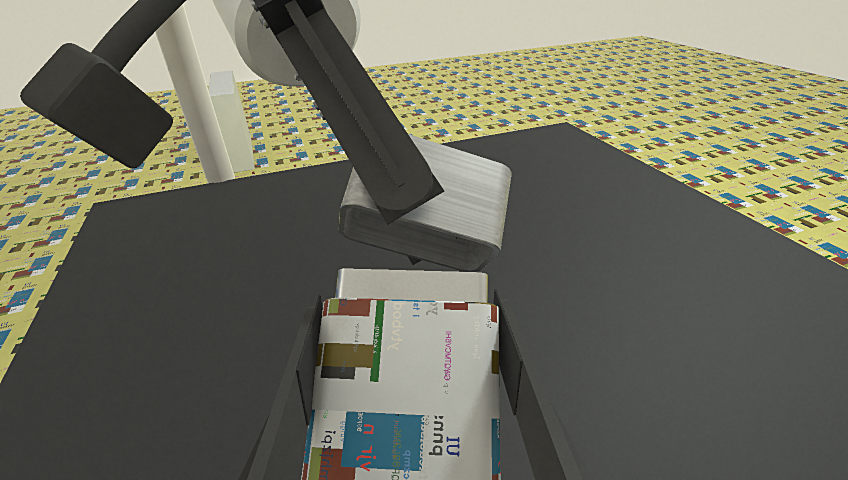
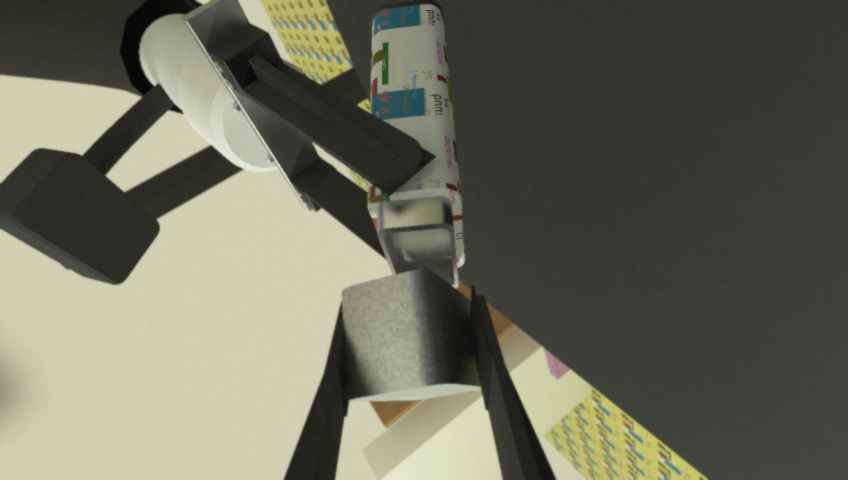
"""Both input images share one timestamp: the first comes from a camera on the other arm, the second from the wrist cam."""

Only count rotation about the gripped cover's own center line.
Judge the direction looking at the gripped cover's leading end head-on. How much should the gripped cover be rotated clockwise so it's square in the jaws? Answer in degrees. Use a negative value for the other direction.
-22
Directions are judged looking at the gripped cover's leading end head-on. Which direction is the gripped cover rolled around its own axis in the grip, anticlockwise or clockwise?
clockwise
